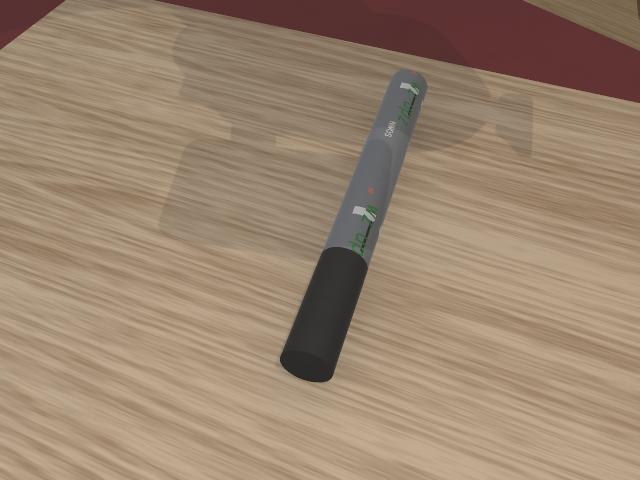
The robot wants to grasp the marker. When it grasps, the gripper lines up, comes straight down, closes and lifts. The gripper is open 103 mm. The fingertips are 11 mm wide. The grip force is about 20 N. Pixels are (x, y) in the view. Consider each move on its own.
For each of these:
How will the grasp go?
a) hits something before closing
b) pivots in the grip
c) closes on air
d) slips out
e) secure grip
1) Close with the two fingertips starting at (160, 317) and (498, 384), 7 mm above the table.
e
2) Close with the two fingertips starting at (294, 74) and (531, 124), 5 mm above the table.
e
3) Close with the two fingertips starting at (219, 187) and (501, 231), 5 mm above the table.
e
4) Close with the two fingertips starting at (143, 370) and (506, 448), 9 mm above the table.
c
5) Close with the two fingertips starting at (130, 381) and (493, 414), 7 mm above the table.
c
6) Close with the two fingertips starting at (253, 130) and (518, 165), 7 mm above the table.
e
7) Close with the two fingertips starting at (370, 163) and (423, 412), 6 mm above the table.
a
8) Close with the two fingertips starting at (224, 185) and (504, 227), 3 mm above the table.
e
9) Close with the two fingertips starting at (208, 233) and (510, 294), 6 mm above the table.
e
